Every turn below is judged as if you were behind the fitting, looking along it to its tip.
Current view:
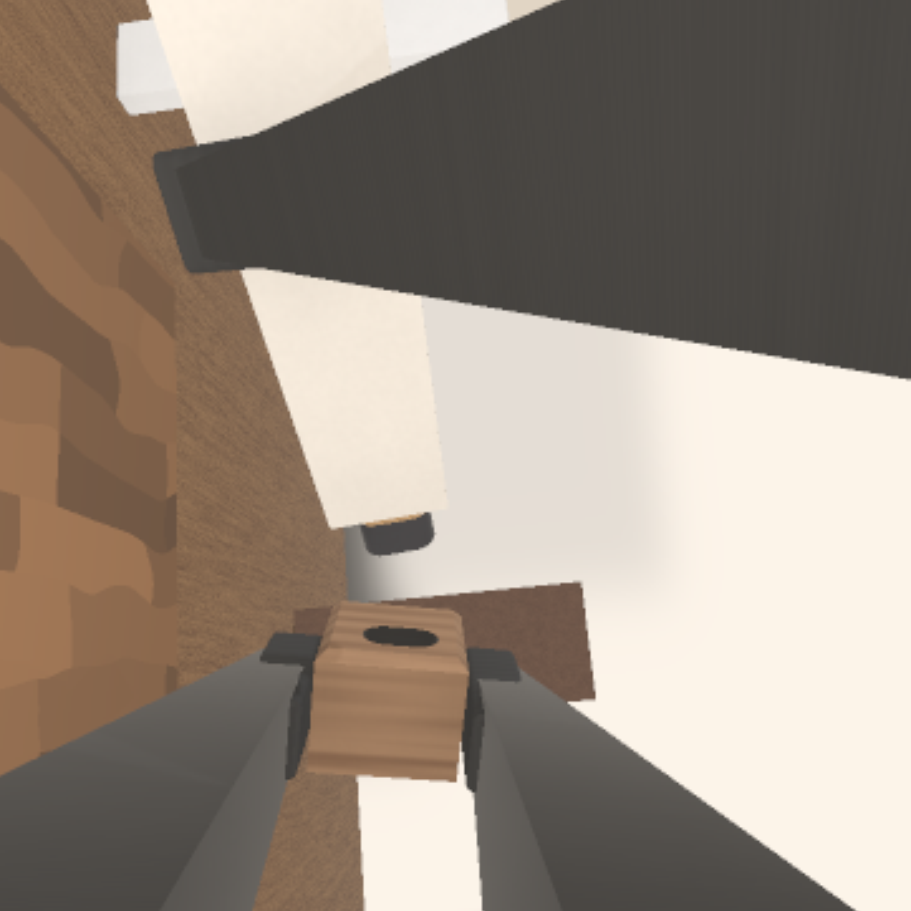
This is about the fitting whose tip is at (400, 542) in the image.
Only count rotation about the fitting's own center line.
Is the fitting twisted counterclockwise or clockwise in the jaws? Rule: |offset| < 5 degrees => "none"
counterclockwise
